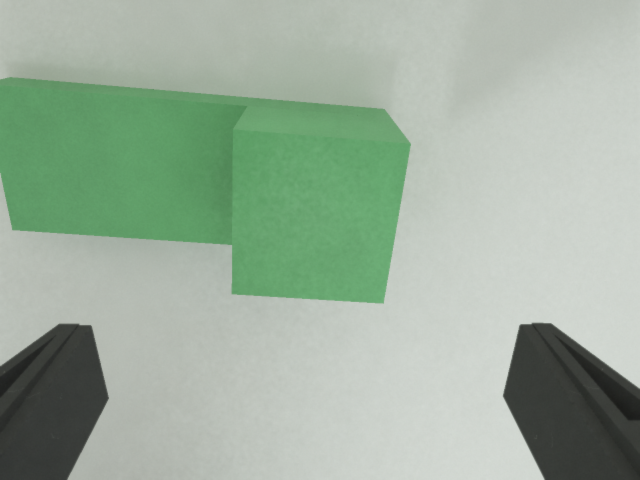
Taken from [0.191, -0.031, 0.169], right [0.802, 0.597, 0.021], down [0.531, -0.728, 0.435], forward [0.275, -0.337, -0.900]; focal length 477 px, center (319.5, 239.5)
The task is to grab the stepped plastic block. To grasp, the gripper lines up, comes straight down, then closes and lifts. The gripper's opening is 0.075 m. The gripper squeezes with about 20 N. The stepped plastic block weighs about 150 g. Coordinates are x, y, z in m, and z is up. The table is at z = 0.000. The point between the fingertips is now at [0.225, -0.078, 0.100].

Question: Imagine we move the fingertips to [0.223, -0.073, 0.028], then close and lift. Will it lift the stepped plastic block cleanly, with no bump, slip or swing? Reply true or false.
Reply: true

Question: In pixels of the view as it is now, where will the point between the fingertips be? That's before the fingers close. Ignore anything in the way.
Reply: [313, 197]

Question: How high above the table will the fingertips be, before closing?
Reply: 0.028 m

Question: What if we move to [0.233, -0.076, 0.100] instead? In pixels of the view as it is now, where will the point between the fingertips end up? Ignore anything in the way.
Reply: [349, 372]

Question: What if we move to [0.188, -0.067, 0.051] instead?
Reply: [212, 132]

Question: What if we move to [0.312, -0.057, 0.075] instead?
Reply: [616, 398]

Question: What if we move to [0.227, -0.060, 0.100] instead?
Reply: [379, 299]

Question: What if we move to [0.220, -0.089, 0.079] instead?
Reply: [261, 318]

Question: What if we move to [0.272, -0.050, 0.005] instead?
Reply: [454, 200]

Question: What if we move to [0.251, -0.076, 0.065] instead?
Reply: [393, 313]
